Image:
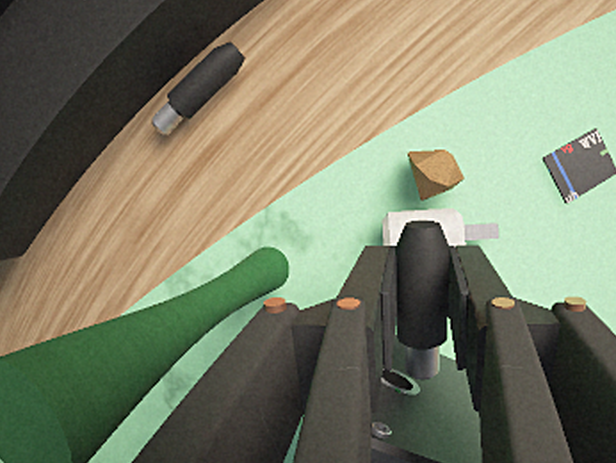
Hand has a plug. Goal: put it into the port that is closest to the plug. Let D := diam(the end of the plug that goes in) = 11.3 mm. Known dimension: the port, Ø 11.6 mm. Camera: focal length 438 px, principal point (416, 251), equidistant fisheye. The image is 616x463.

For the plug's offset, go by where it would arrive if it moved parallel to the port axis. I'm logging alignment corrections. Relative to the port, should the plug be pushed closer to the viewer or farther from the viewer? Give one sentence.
It should be pushed closer to the viewer.

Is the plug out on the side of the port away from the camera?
Yes

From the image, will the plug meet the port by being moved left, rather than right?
Yes

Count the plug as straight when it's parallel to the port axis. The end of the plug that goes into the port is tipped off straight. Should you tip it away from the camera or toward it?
toward

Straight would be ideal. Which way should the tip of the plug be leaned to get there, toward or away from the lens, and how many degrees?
Toward the lens, 17°

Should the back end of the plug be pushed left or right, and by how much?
Right, 23°
